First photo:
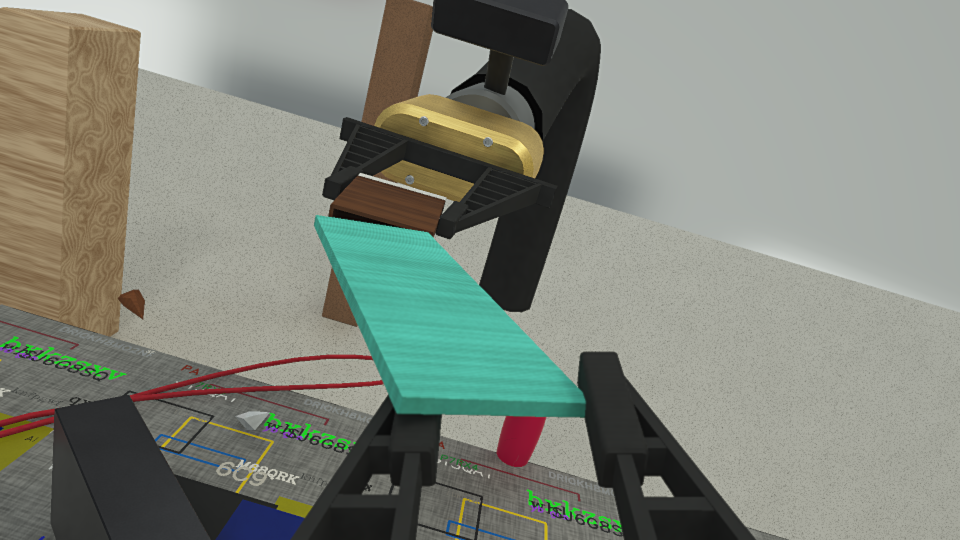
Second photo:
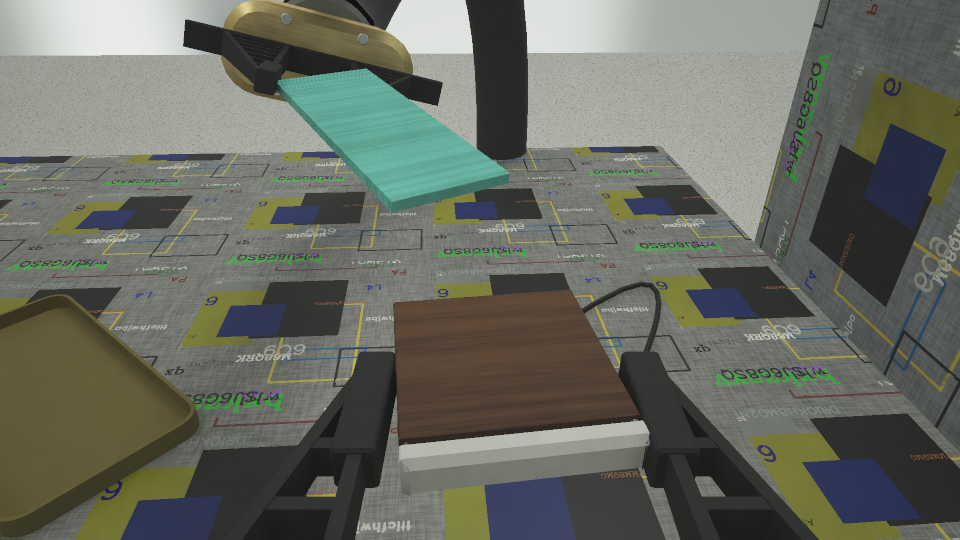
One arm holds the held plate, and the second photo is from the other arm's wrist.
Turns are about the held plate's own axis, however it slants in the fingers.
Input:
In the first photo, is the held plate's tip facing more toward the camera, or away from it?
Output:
Away
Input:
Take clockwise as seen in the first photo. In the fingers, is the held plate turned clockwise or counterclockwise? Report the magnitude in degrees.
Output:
Clockwise, 16°
